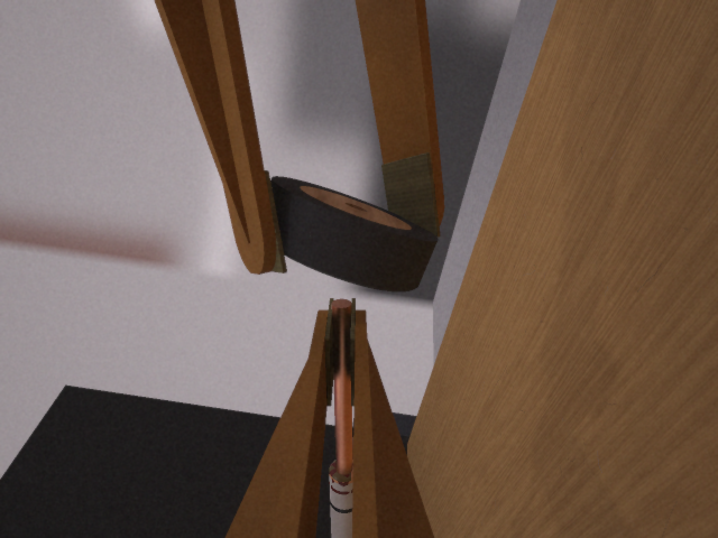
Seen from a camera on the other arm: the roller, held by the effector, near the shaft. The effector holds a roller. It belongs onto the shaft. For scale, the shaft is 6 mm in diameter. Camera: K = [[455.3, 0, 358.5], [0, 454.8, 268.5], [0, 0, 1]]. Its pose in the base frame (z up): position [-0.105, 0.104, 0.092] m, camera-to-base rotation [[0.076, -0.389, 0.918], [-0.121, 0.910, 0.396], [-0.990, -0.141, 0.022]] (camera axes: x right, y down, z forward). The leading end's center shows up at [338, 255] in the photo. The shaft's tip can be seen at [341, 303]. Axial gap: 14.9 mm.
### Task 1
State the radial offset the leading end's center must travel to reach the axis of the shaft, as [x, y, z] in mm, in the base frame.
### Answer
[-1.1, -0.1, -0.7]
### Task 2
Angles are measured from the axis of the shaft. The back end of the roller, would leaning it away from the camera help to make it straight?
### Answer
No
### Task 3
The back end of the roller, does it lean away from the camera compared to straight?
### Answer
Yes
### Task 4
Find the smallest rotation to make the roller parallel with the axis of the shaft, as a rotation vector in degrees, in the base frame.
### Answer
[-20, -1, -9]
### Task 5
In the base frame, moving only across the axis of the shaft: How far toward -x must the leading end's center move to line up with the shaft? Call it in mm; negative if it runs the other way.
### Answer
1.1
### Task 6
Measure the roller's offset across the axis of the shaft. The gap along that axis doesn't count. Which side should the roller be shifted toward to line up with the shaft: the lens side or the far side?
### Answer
the lens side
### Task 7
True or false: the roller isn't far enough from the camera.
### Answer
False
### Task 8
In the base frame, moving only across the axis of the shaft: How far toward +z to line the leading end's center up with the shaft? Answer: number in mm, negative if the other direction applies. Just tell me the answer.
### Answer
-0.7
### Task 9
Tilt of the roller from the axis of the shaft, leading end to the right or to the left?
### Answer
Left
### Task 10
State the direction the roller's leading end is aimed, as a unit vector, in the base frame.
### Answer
[-0.16, 0.96, 0.22]
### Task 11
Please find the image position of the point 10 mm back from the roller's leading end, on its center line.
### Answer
[350, 223]
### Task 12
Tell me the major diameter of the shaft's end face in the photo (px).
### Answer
20
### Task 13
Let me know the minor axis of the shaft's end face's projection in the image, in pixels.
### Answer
9
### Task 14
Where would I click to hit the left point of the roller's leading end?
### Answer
[256, 227]
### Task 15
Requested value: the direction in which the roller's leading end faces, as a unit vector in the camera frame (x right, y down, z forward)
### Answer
[-0.35, 0.91, 0.24]
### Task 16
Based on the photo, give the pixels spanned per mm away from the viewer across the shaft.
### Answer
1.5
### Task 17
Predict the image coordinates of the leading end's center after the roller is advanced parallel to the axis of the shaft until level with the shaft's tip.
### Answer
[339, 301]
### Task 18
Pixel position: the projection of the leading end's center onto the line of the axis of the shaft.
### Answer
[340, 256]
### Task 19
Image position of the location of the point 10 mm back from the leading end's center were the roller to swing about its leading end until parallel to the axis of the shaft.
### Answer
[338, 222]
